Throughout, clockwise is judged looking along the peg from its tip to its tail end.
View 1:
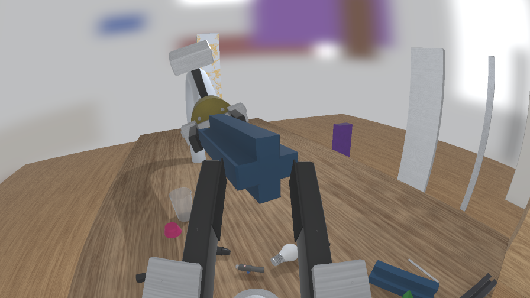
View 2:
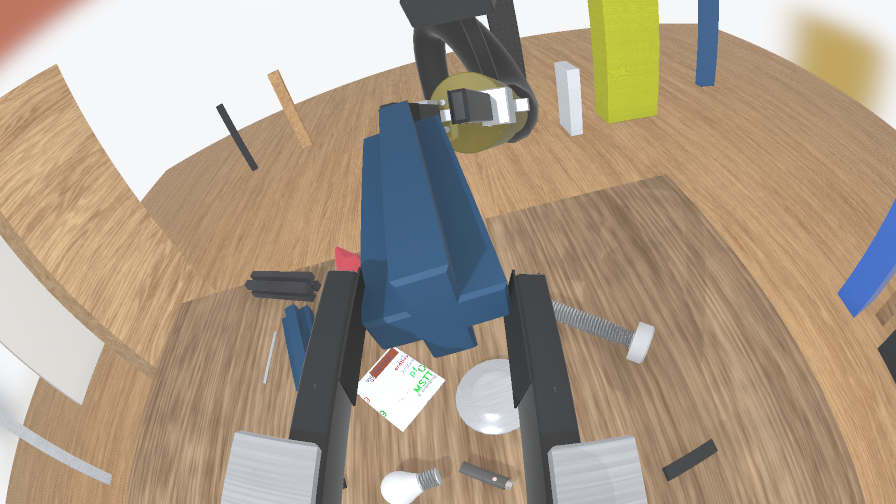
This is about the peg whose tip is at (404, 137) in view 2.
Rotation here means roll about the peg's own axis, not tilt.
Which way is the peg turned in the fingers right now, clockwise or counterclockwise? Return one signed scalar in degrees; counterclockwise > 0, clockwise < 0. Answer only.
-16

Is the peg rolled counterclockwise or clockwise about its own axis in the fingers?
Clockwise

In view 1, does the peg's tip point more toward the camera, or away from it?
Toward

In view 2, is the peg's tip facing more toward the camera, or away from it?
Away
